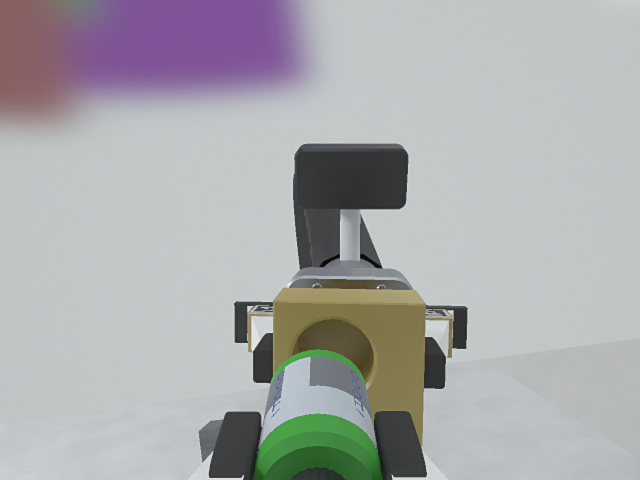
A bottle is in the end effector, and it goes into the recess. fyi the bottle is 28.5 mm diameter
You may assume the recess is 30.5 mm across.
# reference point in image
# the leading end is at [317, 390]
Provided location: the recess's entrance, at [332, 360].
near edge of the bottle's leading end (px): [323, 353]
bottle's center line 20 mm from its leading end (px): [317, 433]
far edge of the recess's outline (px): [326, 400]
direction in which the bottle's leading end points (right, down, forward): [0.00, -0.24, 0.97]
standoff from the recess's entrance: 32.1 mm
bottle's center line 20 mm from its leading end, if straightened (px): [312, 421]
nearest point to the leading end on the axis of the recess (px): [328, 397]
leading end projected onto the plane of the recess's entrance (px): [324, 355]
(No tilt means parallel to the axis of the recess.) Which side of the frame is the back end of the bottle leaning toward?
Right
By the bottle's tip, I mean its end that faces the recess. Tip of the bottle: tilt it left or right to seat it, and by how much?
Right by 5°
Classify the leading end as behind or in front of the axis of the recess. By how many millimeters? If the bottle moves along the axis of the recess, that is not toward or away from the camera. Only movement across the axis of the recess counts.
1.6 mm in front
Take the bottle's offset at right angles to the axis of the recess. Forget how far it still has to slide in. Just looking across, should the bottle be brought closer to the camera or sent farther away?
farther away
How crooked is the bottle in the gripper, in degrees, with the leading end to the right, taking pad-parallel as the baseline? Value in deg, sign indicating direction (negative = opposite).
0
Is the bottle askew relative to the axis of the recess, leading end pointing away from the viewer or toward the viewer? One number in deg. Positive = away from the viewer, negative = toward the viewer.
-9
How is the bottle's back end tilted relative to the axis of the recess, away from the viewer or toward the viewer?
away
